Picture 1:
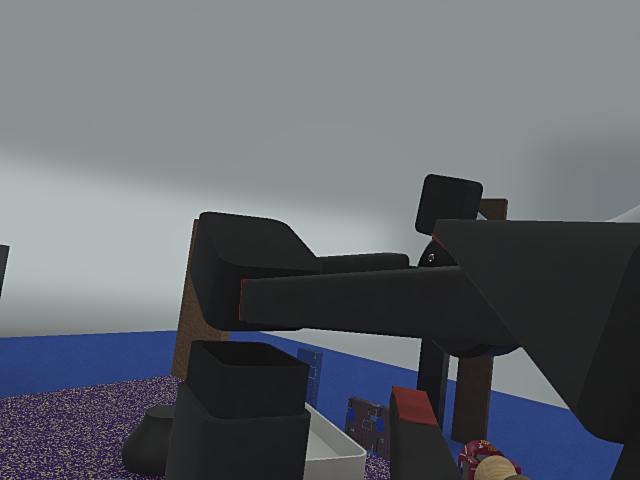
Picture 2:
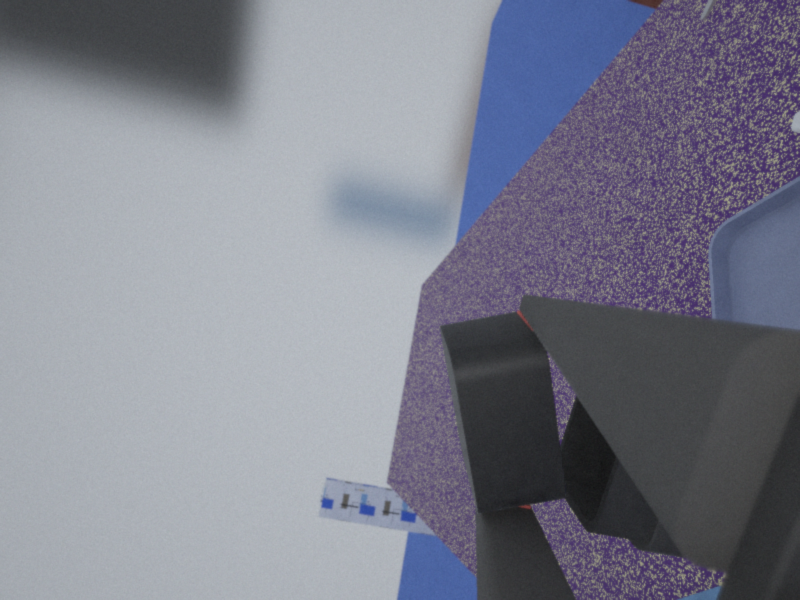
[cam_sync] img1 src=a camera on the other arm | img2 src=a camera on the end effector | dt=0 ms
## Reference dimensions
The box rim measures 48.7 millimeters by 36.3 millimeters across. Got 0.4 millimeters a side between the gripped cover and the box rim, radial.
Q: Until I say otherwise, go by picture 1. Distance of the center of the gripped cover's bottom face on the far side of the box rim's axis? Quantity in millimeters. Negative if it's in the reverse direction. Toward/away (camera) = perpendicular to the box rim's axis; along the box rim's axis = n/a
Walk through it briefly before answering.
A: Picture 1: leading end at (244, 295), box rim at (247, 352)
Picture 2: leading end at (538, 399), box rim at (589, 442)
Let g be the gap along the axis, d the offset away from picture 1's camera, and s the offset to the right in picture 1
s ≈ -4.4 mm
In picture 1 it looks 23.6 mm out along the axis: 0.98 g + 0.19 d = 23.6
In picture 2 it looks -10.6 mm across the axis (down is positive): -0.73 d + 0.69 s = -10.6
Solving: g = 22.1 mm, d = 10.4 mm
Final answer: 10.4
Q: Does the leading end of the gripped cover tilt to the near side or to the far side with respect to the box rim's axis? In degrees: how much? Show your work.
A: If it were straight, the gripped cover would be seen about 86° from end-on
It's seen about 62° from end-on
Its back end leans 86 - 62 = 24° to the near side, so its leading end points to the far side
Final answer: Far side, 24°
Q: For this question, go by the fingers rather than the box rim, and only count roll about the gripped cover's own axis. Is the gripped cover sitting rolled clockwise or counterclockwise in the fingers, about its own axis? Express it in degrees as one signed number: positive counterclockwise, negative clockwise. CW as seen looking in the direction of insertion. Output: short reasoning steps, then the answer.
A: Across its leading end, its midline runs from (195, 294) to (289, 297)
Square in the fingers, that would run from (195, 294) to (289, 297)
So it's rolled about 0°
Final answer: 0
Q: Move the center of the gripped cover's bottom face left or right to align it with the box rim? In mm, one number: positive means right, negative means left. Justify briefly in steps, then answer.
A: Leading end at (244, 295), box rim at (247, 352)
Gap along the axis ≈ 22.0 mm
Pushed straight on, it lands at (237, 347)
Its miss has a component of 10.6 px left
Scale that way ≈ 2.42 px/mm
Offset = 10.6 / 2.42 = 4.4 mm
Final answer: 4.4
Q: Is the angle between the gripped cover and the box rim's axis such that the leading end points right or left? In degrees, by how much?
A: Left, 5°
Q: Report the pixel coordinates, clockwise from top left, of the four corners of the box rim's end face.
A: (188, 339), (266, 342), (315, 367), (221, 367)
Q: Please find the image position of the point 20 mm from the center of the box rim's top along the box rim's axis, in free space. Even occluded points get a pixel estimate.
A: (254, 303)
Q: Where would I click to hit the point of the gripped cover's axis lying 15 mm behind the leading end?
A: (252, 264)
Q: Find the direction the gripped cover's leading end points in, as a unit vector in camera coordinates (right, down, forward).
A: [-0.26, 0.92, 0.30]
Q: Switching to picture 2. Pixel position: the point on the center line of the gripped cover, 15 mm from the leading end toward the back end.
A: (493, 407)
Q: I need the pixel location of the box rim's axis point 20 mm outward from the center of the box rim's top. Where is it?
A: (534, 431)
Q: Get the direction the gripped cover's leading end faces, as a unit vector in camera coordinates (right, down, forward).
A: [0.98, -0.18, -0.03]
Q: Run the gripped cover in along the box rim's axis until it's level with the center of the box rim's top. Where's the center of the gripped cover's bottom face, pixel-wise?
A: (599, 411)
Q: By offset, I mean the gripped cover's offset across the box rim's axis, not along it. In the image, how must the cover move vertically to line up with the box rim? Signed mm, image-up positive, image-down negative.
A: -10.7 mm
